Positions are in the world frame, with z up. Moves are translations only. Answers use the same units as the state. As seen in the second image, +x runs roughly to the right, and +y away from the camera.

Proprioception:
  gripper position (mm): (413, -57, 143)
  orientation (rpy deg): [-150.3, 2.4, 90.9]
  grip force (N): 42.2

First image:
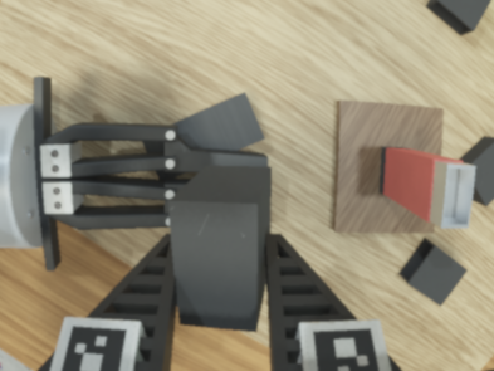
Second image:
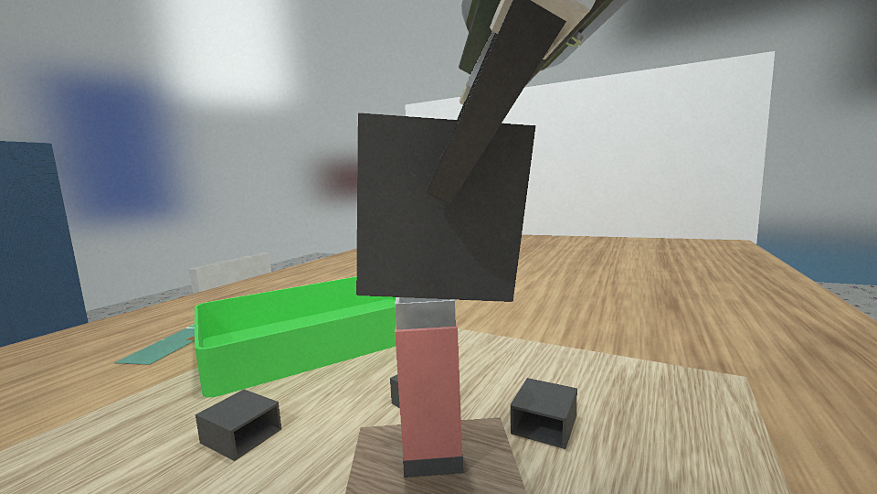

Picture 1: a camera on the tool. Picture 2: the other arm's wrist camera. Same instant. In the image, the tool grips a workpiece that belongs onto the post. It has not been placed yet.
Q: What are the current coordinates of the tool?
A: (413, -57, 143)
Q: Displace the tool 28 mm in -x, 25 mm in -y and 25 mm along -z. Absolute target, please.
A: (385, -82, 118)
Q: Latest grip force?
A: 42.2 N
